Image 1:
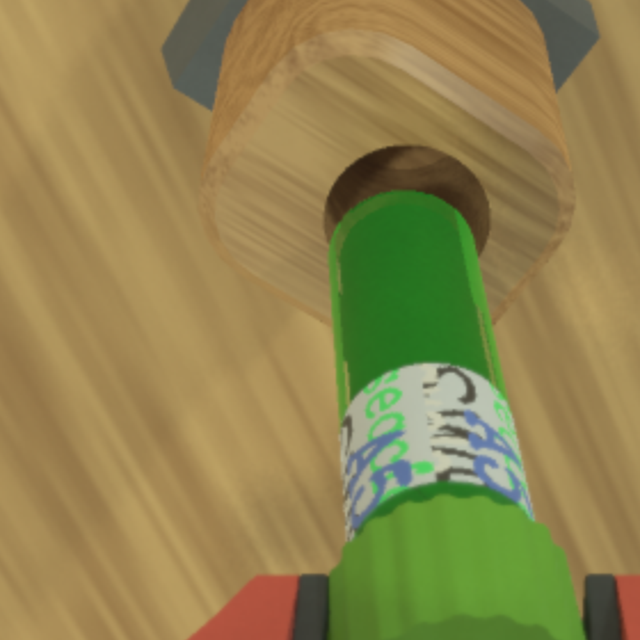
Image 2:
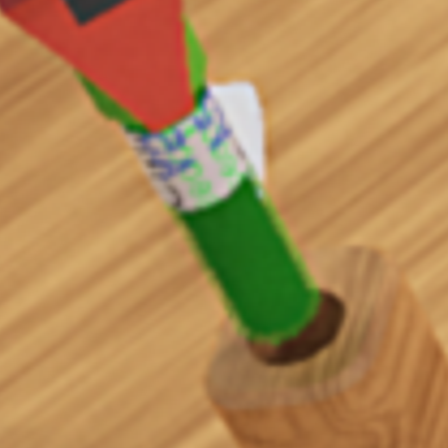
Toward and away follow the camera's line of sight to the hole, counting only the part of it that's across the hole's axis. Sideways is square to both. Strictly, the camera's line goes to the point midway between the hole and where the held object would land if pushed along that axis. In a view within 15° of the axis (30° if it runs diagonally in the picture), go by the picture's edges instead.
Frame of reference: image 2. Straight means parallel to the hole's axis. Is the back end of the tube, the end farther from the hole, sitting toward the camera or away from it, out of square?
Toward the camera
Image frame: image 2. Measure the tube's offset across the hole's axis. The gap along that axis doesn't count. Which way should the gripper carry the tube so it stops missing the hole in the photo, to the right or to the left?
It should carry it to the right.
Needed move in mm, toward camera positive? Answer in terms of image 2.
1 mm
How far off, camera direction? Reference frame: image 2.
1 mm too far from the camera.
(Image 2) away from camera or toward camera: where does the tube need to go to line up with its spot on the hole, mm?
toward camera, 1 mm
